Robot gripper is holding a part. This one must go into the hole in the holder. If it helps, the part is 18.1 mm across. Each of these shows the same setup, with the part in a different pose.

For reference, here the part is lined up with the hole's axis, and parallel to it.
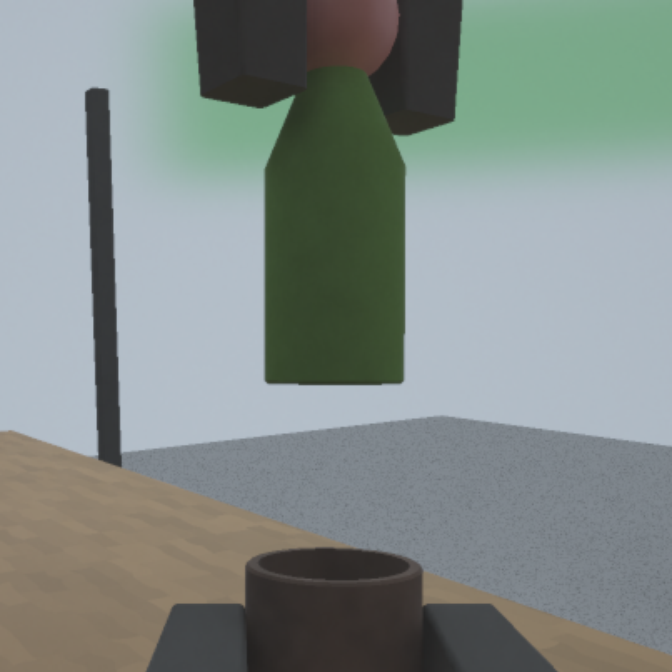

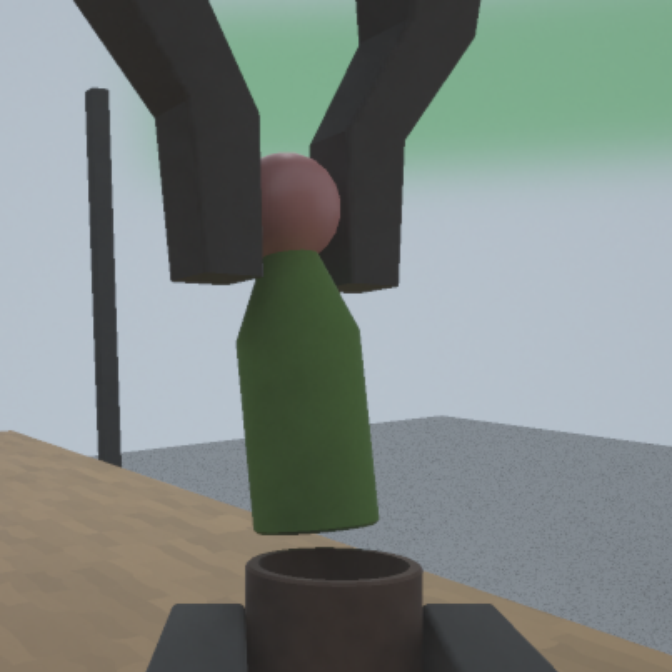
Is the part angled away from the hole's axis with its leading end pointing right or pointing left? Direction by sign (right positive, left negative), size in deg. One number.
6

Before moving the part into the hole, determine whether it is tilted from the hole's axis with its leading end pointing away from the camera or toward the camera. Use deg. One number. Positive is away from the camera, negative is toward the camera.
-4

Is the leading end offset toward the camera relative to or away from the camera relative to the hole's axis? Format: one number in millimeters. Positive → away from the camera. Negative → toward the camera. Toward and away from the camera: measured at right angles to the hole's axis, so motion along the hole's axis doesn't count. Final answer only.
11.7

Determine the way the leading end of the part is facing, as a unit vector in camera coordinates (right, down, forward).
[0.09, 0.99, -0.06]

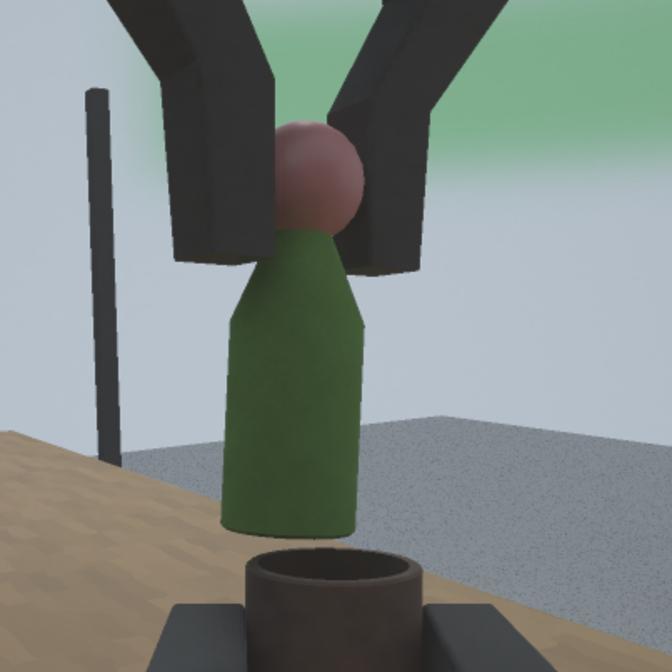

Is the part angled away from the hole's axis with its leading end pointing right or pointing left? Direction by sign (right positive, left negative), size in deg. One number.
-2

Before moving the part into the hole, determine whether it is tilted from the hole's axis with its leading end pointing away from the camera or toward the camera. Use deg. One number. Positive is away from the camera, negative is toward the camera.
-2

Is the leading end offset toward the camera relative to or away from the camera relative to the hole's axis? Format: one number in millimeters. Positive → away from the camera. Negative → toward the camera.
2.7

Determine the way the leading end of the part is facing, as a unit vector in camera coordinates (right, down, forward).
[-0.05, 1.00, 0.00]

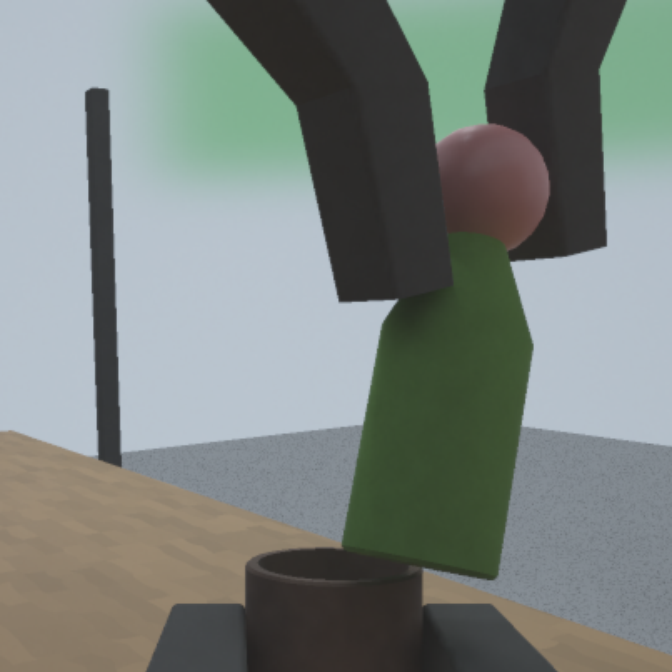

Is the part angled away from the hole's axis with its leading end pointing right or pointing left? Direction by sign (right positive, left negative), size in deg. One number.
-10

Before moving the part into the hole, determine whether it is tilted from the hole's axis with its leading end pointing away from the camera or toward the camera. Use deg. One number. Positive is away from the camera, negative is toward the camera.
-12

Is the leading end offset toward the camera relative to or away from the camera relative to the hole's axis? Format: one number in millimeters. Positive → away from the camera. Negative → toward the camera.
-11.6

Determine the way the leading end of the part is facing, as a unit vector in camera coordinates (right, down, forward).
[-0.20, 0.97, -0.15]

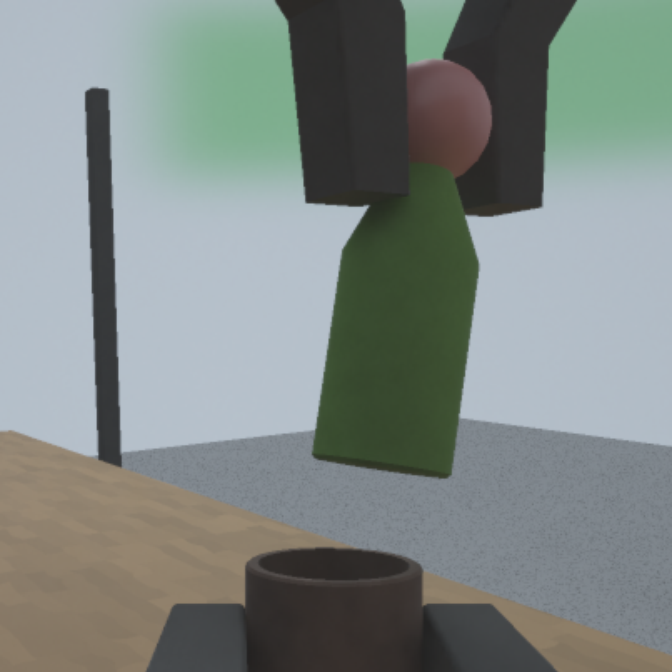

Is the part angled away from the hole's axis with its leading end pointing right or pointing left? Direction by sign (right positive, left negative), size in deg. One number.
-8

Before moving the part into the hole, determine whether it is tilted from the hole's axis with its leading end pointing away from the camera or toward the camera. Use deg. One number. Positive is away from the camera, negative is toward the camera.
-7

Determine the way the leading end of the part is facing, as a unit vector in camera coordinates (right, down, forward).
[-0.15, 0.98, -0.08]
